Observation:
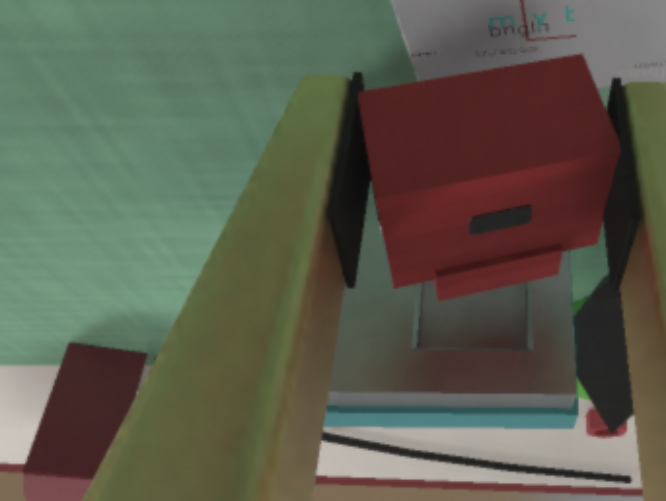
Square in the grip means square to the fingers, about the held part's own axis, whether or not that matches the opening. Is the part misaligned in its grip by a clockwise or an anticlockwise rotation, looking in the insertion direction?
Anticlockwise
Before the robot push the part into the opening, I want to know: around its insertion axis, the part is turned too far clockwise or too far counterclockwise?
Too far counterclockwise
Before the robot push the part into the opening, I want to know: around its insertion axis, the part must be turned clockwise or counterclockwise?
Clockwise
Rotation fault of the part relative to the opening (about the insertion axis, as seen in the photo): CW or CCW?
CCW
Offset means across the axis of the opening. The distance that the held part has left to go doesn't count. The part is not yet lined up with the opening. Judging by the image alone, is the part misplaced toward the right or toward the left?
Toward the right
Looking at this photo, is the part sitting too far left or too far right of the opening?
It's sitting too far right.
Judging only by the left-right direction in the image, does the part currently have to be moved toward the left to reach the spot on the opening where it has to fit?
Yes
